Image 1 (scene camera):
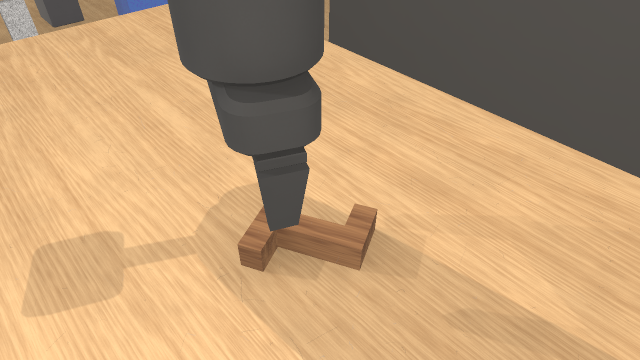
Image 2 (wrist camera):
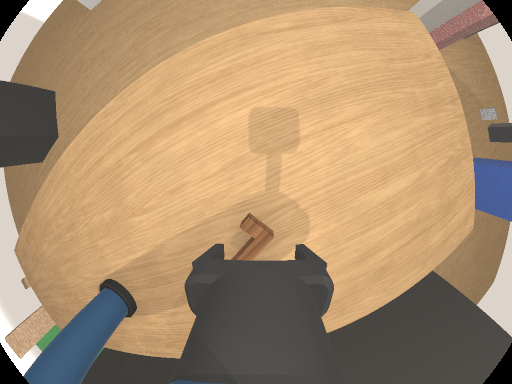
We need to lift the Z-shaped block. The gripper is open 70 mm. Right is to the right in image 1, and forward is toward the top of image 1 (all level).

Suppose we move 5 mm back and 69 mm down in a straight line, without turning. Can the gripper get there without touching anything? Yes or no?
No
